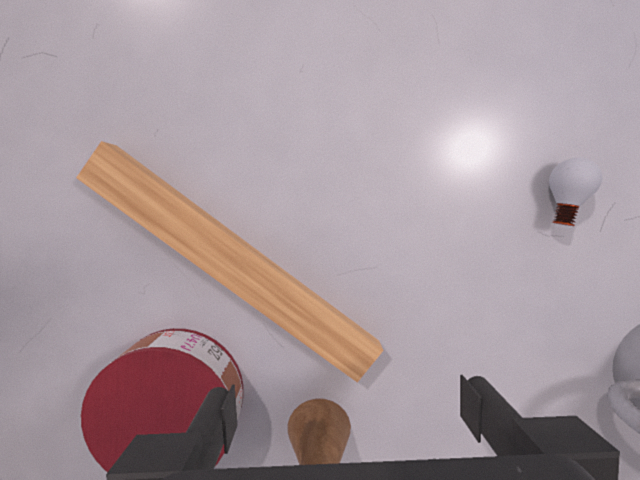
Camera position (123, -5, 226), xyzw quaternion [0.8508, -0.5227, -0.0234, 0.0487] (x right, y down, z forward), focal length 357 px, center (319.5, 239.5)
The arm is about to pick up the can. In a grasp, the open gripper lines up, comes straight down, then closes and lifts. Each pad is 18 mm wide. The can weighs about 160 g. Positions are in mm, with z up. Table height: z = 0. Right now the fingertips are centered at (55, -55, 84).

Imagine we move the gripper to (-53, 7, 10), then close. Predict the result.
It's held firmly, and lifts cleanly.

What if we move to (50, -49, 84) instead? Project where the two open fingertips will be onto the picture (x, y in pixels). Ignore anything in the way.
(219, 410) and (442, 400)

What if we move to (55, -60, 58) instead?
(256, 378) and (446, 370)

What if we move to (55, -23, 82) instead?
(168, 371) and (392, 362)

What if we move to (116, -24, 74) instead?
(237, 240) and (456, 231)

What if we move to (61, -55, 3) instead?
(268, 325) and (414, 319)

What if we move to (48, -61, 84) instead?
(242, 426) and (464, 416)

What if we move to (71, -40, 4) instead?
(254, 303) and (402, 296)
